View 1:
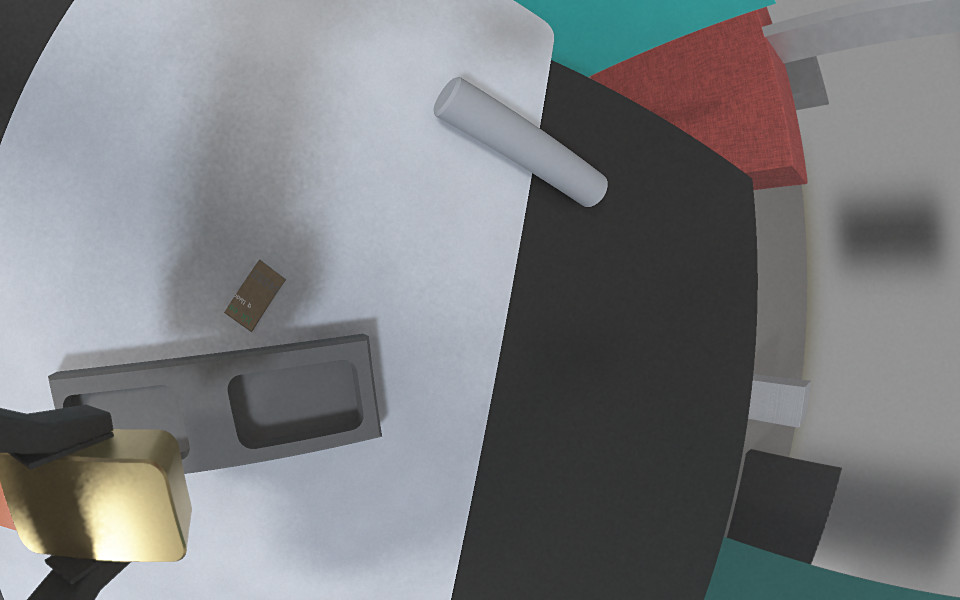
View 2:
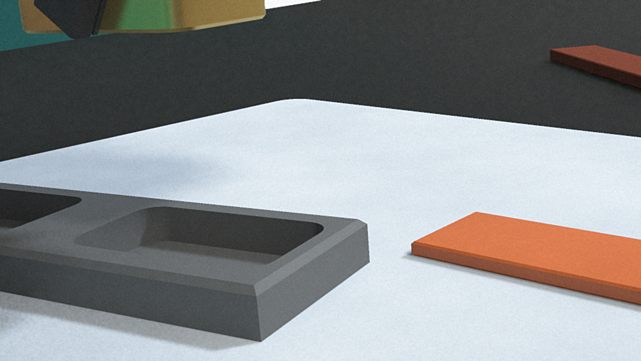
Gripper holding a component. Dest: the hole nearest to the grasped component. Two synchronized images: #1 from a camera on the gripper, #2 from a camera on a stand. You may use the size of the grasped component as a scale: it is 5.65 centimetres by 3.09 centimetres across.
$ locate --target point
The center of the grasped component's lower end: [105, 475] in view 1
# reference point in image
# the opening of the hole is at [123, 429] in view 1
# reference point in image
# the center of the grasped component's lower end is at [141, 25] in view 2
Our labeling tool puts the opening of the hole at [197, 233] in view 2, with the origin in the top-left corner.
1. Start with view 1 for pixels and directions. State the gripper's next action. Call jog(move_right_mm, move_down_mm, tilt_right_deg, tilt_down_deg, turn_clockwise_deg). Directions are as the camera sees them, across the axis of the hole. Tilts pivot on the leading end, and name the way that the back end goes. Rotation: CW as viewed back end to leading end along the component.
jog(-8.3, 1.8, 0, 0, -6)
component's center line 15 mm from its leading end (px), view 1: [92, 497]
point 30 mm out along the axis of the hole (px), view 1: [103, 455]
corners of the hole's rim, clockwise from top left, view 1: [59, 396], [175, 383], [193, 458], [80, 470]
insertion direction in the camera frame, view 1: [-0.56, -0.02, 0.83]
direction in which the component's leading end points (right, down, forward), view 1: [-0.56, -0.02, 0.83]
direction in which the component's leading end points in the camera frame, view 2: [0.08, 0.96, 0.26]
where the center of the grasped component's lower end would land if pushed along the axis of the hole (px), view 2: [167, 231]
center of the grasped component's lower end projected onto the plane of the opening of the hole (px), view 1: [139, 424]
